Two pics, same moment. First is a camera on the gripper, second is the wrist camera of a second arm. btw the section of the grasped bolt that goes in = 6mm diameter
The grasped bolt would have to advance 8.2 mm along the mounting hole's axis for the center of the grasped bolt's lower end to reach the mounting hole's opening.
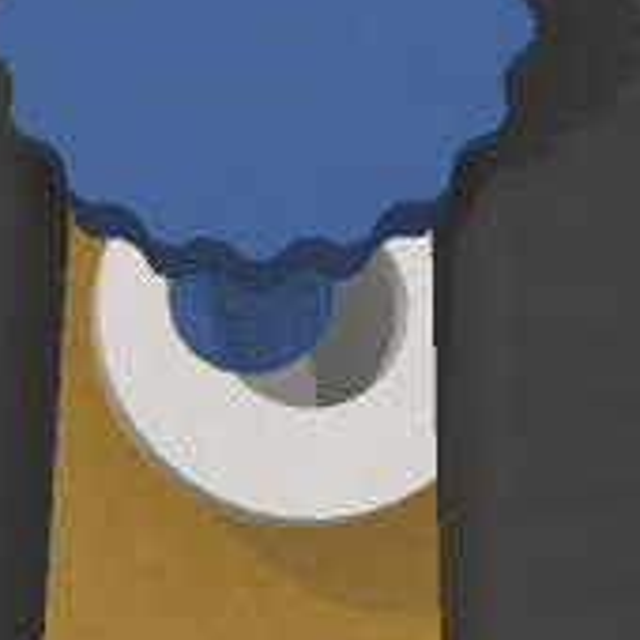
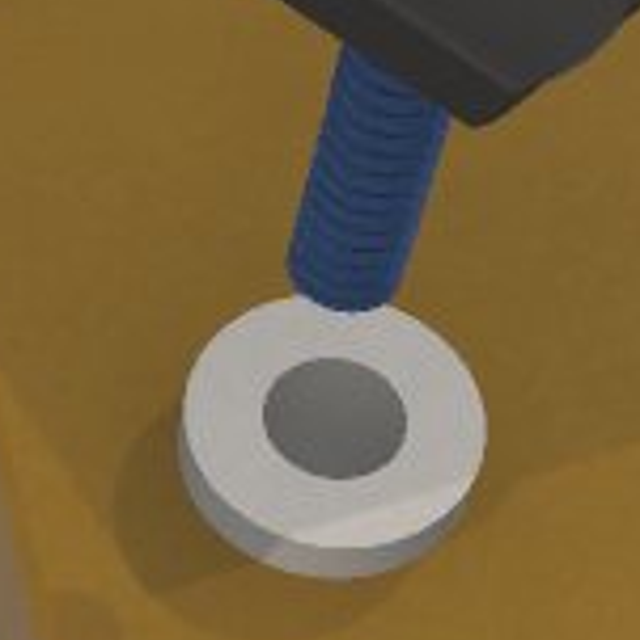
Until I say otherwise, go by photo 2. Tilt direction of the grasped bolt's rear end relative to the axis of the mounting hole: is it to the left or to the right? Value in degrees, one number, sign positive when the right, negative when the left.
1
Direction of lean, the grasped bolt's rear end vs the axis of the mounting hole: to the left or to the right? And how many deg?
Right, 1 degree
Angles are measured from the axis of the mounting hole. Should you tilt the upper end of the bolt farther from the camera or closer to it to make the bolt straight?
closer
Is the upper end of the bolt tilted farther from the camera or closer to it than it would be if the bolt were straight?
farther
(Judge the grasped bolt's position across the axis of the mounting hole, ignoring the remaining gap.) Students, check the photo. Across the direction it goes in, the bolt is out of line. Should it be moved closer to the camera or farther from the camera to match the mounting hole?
Closer
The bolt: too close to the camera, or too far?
Too far
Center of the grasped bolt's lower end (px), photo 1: [250, 295]
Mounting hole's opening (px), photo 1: [308, 308]
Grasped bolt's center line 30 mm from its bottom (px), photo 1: [254, 93]
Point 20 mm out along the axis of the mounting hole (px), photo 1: [387, 220]
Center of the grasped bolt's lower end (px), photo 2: [343, 272]
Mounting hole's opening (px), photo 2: [335, 418]
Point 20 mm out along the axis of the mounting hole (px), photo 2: [401, 172]
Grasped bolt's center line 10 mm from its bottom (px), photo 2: [384, 124]
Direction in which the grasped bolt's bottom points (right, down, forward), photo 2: [-0.09, 0.51, 0.86]
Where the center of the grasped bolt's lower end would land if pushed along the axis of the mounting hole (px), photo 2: [319, 367]
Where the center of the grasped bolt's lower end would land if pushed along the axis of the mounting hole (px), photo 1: [224, 327]
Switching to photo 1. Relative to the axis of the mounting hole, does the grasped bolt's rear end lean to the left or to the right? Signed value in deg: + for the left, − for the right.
6
